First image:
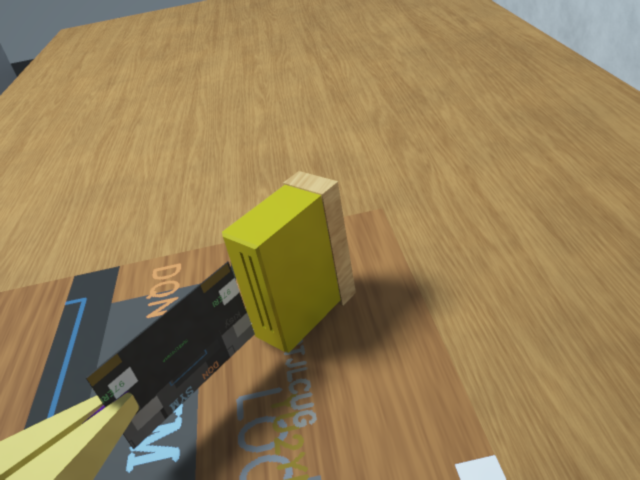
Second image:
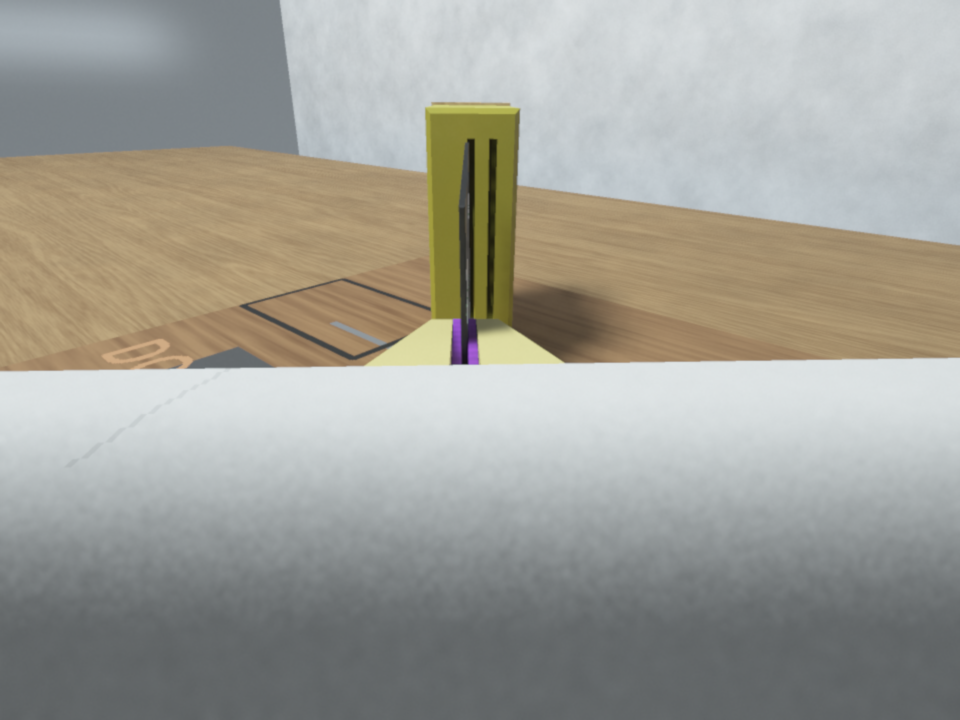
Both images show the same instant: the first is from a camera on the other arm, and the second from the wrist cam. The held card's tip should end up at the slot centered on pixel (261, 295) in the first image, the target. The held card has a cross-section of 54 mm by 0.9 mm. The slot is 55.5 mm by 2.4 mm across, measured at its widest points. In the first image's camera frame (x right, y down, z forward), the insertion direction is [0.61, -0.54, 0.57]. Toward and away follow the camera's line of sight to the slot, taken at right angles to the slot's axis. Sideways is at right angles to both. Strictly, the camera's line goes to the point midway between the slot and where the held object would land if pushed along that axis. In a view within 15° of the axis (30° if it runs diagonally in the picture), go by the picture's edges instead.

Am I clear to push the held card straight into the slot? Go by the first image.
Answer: Not yet. Move the held card 5.4 mm toward the bottom of the picture and 5.0 mm toward the viewer. Then guide it straight in.

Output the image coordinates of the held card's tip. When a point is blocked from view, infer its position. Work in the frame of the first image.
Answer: (242, 299)

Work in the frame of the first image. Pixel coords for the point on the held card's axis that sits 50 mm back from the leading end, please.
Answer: (171, 362)

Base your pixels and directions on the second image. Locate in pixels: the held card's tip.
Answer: (467, 240)

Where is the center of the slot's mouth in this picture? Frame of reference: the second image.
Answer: (491, 235)

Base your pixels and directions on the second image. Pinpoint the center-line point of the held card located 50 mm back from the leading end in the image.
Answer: (466, 300)

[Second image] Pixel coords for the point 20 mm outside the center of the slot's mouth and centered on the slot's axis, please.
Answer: (494, 252)

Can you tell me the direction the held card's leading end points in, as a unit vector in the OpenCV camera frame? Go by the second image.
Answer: [-0.01, -0.45, 0.89]

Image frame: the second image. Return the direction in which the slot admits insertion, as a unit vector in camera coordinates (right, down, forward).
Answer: [-0.02, -0.44, 0.90]

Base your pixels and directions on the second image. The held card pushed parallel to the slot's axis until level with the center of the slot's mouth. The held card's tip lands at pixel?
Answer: (467, 234)

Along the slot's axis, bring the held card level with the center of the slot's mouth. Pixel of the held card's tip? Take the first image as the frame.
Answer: (251, 291)

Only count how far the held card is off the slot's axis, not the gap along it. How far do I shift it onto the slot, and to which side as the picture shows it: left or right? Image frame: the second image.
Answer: 7.4 mm to the right

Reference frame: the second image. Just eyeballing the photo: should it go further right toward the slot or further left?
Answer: It should go further right.
